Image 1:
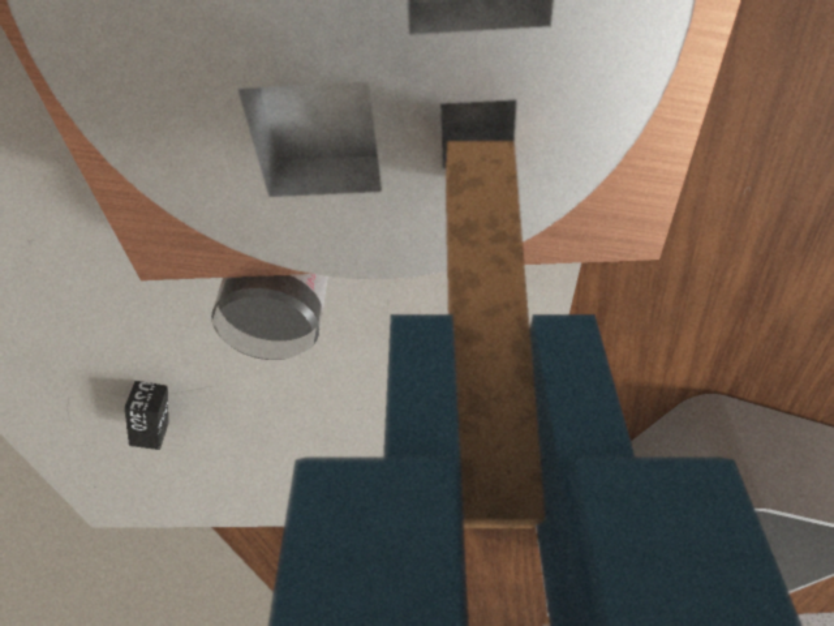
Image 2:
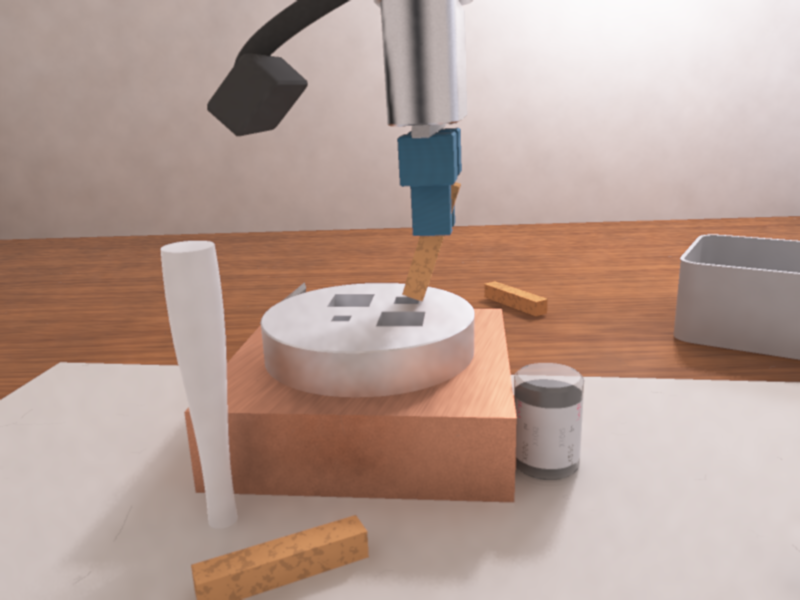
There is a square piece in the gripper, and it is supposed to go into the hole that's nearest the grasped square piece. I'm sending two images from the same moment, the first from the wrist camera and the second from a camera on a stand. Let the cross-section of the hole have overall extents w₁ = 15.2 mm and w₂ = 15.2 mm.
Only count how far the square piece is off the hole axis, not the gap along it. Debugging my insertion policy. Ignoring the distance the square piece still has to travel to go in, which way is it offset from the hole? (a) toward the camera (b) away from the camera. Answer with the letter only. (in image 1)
b
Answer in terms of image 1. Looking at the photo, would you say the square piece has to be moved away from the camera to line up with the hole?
No
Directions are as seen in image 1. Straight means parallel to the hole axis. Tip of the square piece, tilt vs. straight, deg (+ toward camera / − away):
18.0°
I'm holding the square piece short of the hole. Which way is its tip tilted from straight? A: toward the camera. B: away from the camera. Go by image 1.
A
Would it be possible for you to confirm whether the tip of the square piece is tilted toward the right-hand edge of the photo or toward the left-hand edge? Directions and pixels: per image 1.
It is tilted toward the right-hand edge.
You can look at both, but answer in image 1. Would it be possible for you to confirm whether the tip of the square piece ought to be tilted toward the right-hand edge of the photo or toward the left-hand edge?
It ought to be tilted toward the left-hand edge.
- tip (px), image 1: x=478, y=162
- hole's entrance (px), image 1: x=478, y=135
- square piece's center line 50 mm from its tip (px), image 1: x=489, y=391
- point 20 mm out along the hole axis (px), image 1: x=485, y=192
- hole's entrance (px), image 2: x=406, y=300
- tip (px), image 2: x=413, y=294
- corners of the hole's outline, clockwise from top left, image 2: x=395, y=296, x=420, y=296, x=418, y=304, x=393, y=304
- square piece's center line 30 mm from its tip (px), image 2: x=428, y=249
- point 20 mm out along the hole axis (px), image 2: x=405, y=268
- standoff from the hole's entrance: 3.5 mm
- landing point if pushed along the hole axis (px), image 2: x=413, y=300
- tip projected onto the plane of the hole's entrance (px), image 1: x=477, y=153
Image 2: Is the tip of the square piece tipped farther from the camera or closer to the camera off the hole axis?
farther
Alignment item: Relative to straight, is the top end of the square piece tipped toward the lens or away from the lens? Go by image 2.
The top end is tipped 2.9° toward the lens.
